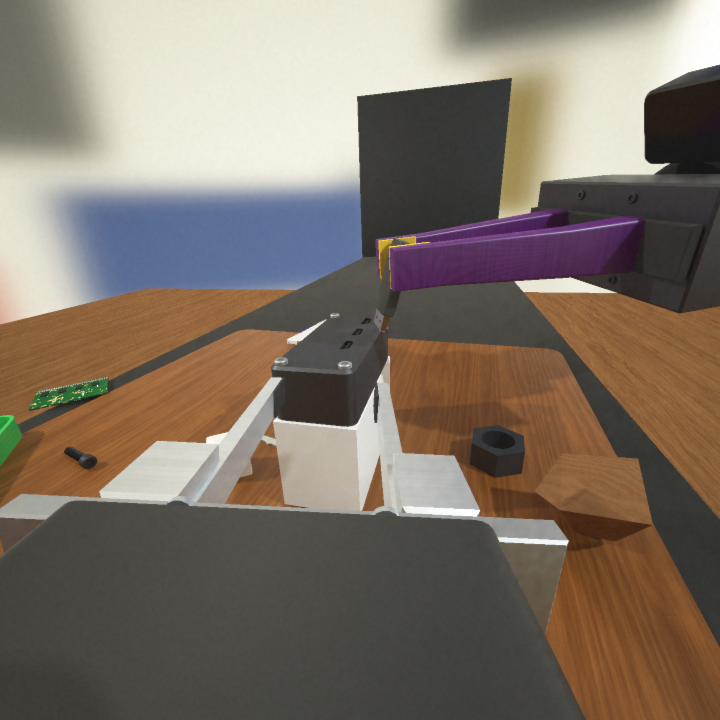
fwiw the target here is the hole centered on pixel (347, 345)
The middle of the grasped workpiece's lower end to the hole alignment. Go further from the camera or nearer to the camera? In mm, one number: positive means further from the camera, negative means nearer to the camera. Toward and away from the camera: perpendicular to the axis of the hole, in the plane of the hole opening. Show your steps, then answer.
Tip at (380, 326), hole at (347, 345)
Gap along the axis ≈ 11.2 mm
Pushed straight in, it lands at (380, 346)
Its miss has a component of 2.2 px nearer to the camera
Scale that way ≈ 0.58 px/mm
Offset = 2.2 / 0.58 = 3.8 mm
So: 3.8
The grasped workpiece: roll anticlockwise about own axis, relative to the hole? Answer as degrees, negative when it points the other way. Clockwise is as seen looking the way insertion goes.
27
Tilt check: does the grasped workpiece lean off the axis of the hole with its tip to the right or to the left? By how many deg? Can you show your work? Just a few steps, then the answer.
Tip at (380, 326)
30 mm back along its center line: (393, 273)
If it were straight, that would be at (379, 271)
The difference has a component of 14.0 px to the right
At about 1.92 px/mm, that's 14.0 / 1.92 = 7.3 mm
Its upper end leans asin(7.3 / 30) = 14° that way, so its tip points to the left
So: Left, 14°
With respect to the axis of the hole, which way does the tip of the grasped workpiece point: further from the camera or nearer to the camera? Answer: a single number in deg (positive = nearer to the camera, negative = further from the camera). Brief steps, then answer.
If it were straight, the grasped workpiece would be seen about 74° from end-on
It's seen about 72° from end-on
Its upper end leans 74 - 72 = 2° nearer to the camera, so its tip points further from the camera
So: -2
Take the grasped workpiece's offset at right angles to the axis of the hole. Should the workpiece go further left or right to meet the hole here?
left
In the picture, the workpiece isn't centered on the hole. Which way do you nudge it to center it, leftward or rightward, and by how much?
Leftward, 19.2 mm
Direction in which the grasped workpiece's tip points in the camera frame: [-0.21, 0.89, 0.40]
